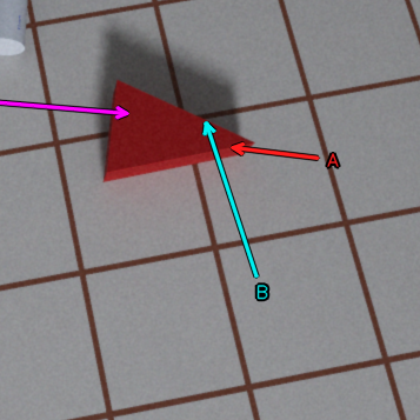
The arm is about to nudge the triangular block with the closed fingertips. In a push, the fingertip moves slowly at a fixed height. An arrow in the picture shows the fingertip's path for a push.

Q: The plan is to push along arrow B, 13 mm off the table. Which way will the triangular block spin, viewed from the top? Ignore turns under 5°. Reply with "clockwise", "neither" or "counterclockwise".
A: counterclockwise
